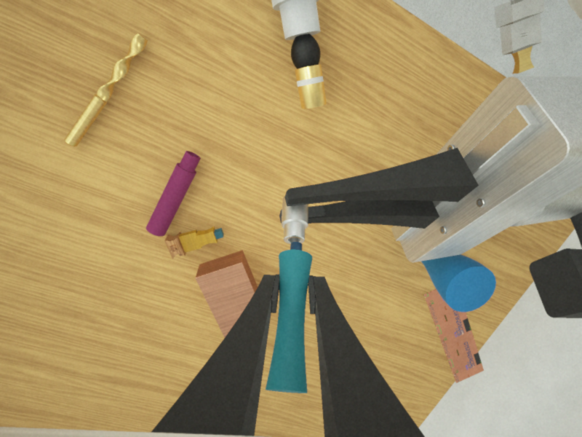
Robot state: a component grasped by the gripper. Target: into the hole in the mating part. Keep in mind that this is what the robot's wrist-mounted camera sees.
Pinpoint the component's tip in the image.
[296, 244]

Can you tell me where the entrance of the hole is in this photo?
[294, 240]

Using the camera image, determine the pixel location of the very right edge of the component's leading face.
[302, 244]

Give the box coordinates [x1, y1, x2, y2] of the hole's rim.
[287, 238, 300, 243]

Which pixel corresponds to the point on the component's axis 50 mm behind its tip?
[288, 355]

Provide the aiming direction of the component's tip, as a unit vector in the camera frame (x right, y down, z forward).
[0.07, -0.84, 0.54]

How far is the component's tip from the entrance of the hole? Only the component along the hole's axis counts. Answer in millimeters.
2.2 mm

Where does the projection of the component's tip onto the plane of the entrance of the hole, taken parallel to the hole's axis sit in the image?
[296, 240]

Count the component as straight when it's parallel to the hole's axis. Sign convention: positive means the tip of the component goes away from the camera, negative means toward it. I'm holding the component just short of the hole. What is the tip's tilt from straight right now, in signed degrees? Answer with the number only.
3

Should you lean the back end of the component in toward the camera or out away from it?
away

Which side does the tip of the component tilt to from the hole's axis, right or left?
right

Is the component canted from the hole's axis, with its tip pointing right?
yes
